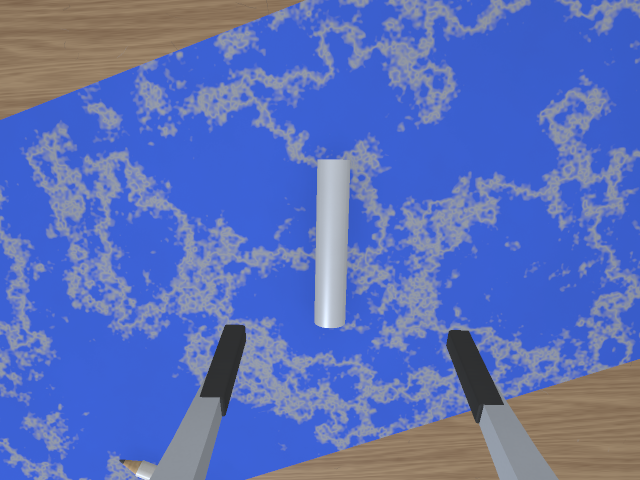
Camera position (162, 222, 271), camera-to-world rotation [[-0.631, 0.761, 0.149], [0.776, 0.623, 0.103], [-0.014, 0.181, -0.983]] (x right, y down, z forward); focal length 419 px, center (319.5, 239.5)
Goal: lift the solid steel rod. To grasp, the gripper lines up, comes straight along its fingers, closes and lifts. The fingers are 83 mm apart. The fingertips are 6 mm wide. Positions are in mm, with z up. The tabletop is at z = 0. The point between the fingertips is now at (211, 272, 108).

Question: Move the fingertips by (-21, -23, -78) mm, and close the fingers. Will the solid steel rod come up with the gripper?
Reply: No.

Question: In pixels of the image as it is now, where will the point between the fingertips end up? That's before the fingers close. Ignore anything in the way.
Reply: (332, 231)

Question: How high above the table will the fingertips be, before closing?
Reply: 30 mm
